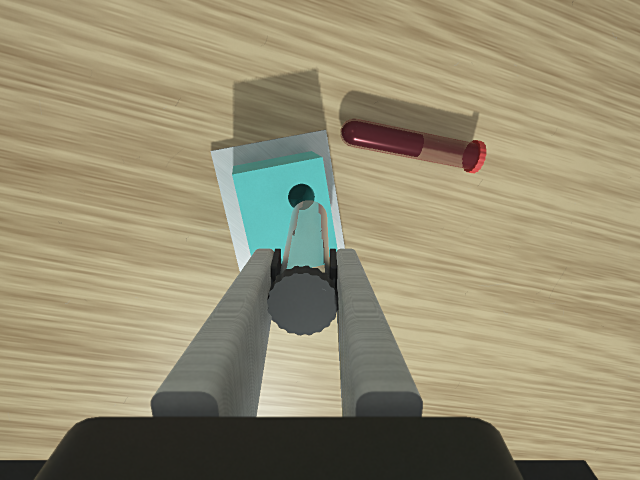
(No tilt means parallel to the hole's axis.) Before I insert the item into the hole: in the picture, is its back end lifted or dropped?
Dropped

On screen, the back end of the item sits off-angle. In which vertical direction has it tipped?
Down

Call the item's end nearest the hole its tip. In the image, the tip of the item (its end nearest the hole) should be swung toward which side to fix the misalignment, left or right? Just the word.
left

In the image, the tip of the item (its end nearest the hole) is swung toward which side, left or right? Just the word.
right

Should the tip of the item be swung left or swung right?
It should be swung left.

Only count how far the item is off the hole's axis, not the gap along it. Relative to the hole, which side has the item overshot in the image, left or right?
Left

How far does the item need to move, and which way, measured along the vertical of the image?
6 mm toward the bottom

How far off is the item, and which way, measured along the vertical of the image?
6 mm toward the top
